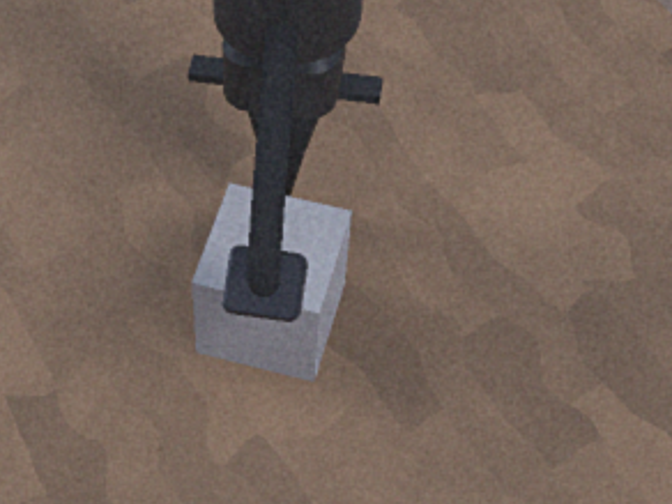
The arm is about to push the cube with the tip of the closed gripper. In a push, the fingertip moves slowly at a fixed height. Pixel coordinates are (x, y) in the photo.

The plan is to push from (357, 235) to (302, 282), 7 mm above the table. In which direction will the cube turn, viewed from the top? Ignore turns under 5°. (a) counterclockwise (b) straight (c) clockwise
b
